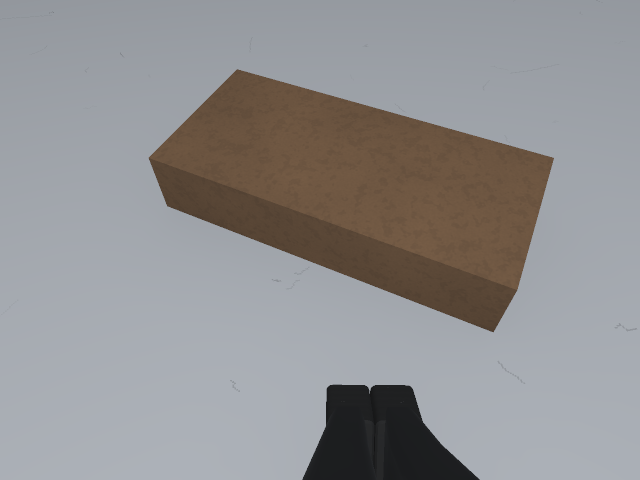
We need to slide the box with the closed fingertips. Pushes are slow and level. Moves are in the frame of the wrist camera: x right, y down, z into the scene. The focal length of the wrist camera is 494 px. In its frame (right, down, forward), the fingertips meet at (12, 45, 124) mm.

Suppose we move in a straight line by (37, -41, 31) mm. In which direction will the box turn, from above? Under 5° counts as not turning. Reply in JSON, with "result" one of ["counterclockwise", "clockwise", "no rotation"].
{"result": "counterclockwise"}

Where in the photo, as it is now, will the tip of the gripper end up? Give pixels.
(477, 251)

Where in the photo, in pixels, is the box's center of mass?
(348, 183)
